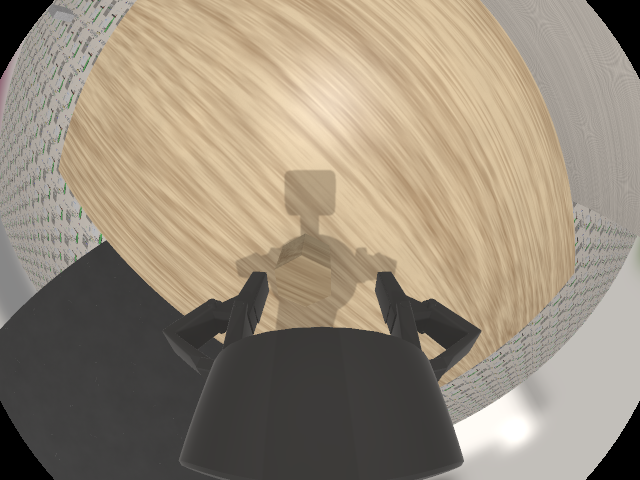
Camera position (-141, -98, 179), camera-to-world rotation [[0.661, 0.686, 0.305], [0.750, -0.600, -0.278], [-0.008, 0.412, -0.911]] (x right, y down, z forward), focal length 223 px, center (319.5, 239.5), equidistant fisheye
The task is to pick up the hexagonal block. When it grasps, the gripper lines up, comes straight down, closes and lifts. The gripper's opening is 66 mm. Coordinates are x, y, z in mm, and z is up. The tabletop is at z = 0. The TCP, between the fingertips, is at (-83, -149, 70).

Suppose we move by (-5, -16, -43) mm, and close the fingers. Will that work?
Yes.
